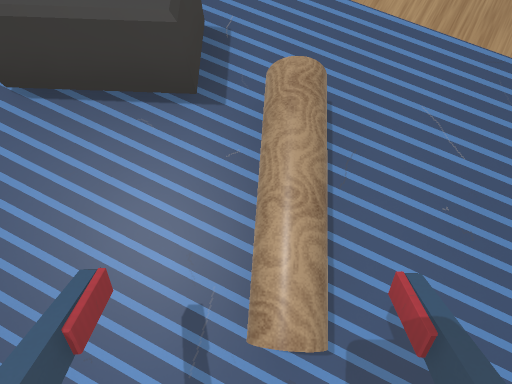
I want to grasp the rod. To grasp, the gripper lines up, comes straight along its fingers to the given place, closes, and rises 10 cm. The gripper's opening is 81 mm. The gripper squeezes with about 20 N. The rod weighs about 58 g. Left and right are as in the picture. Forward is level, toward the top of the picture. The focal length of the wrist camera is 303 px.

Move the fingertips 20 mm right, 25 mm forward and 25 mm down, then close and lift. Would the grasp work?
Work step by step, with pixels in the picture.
Open fingertips: (198, 216) and (403, 219)
Their height above the table: 30 mm
Way in: clear.
The fingers overlap it by 8 mm from their tips.
They meet a corner or a slope.
That's too steep for friction to hold.
Answer: No.
